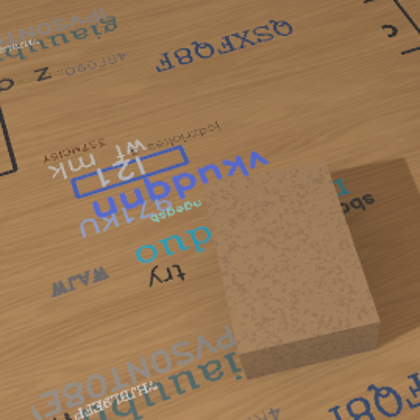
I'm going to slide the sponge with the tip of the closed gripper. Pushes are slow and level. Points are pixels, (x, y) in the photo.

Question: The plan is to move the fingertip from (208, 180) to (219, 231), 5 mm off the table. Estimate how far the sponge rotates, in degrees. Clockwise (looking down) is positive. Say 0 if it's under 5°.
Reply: -12
